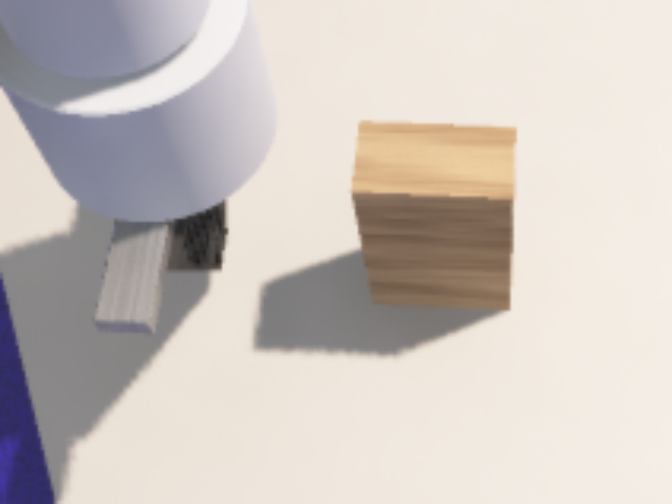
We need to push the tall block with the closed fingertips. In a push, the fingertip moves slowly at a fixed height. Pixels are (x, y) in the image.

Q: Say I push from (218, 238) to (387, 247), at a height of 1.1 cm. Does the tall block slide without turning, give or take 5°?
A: Yes
